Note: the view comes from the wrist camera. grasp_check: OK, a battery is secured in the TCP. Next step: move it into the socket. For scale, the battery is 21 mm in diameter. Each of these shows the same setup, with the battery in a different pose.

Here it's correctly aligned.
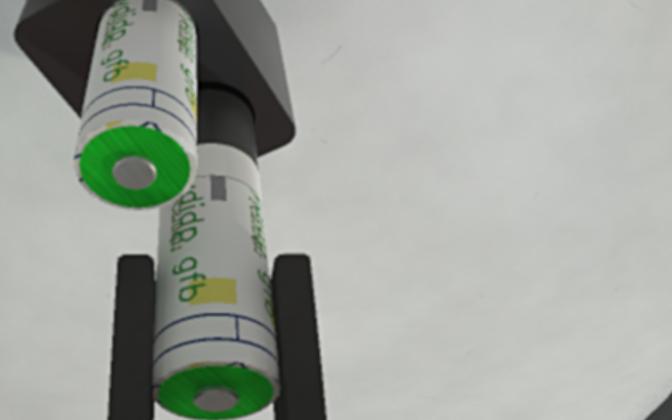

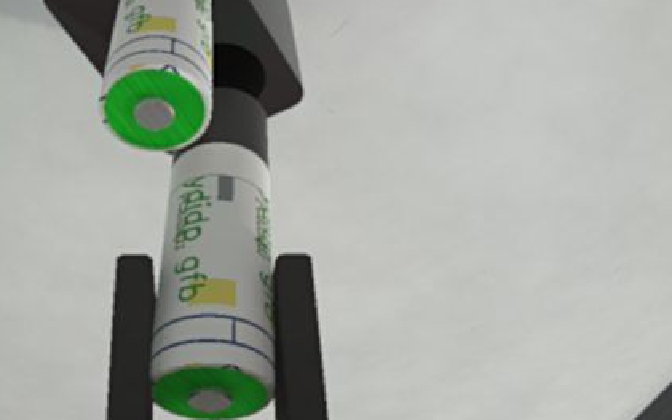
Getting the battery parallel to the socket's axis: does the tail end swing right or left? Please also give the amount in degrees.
2° right
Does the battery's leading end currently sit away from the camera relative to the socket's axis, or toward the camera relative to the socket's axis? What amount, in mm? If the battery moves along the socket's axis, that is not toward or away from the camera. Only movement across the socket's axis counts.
0 mm
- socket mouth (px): (221, 79)
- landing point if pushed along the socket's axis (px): (221, 79)

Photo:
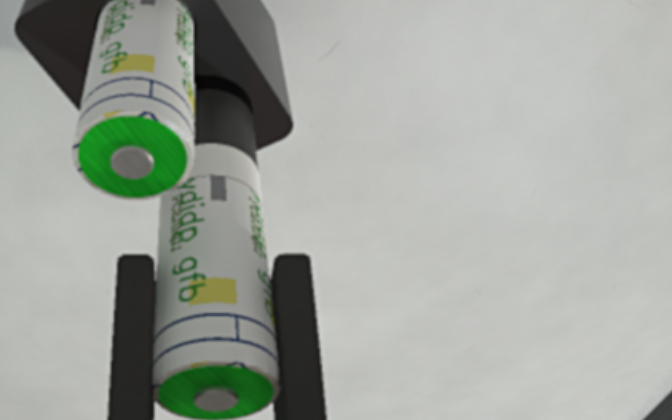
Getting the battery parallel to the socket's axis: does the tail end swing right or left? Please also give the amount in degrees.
0°
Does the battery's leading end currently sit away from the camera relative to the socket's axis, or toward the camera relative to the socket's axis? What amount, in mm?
0 mm
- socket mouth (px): (205, 113)
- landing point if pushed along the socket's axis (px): (207, 113)

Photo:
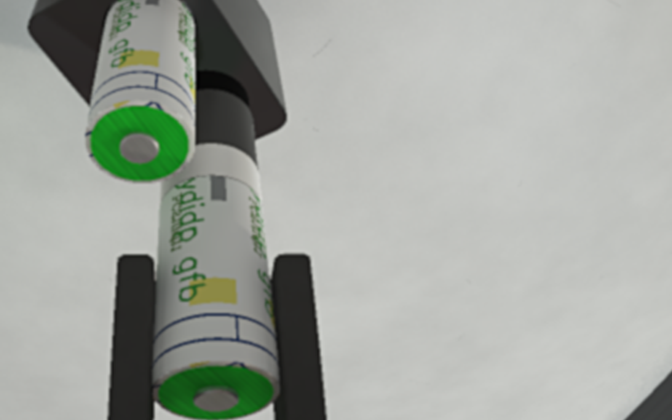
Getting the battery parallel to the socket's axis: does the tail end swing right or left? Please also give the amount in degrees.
0°
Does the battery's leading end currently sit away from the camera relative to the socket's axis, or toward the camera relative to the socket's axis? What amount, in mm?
6 mm toward
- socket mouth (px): (205, 105)
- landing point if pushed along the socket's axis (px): (206, 86)

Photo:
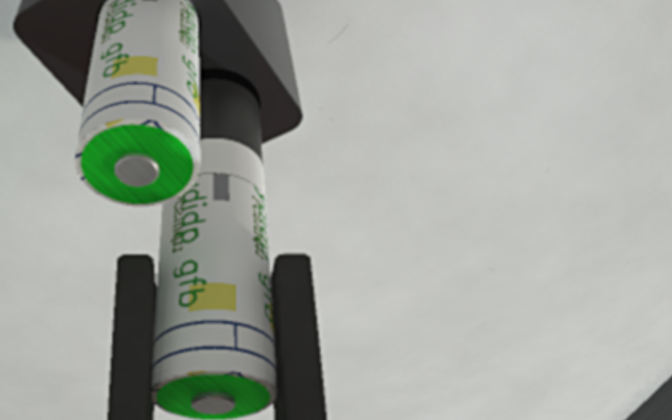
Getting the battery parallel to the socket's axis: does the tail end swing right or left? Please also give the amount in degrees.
1° right
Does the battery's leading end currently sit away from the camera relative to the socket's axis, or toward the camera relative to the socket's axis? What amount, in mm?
0 mm
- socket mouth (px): (212, 106)
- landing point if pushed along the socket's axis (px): (213, 107)

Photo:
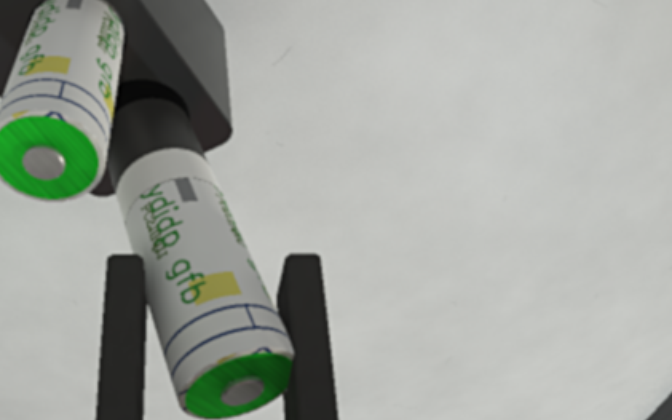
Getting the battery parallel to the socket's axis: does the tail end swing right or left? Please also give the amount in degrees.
15° left
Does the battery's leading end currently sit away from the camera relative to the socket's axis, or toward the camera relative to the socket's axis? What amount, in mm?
1 mm away
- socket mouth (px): (142, 118)
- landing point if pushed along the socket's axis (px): (146, 123)

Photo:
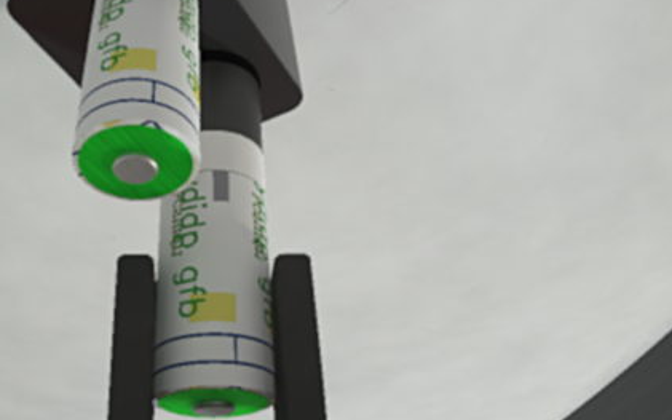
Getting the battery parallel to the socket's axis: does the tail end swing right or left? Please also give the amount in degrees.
1° right
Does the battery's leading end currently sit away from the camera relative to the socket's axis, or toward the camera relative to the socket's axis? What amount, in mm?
1 mm toward
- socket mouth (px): (211, 86)
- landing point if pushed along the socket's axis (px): (211, 84)

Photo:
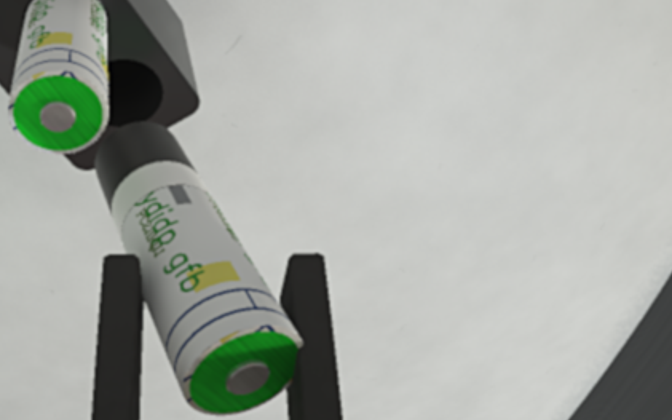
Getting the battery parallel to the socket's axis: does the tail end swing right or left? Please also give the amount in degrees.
11° left
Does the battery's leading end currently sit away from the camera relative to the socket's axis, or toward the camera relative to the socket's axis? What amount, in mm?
1 mm toward
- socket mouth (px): (122, 94)
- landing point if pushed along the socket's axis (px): (132, 90)
